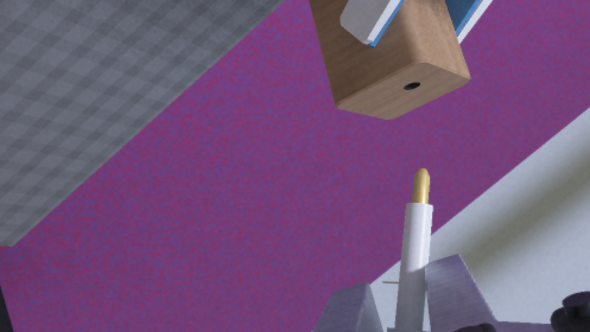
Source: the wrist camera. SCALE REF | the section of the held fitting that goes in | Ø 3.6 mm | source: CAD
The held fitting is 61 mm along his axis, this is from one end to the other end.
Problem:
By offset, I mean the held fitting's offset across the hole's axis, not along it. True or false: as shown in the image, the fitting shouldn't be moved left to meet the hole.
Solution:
True
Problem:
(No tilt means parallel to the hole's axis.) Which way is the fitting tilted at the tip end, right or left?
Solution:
Right
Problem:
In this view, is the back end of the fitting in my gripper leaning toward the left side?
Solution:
Yes
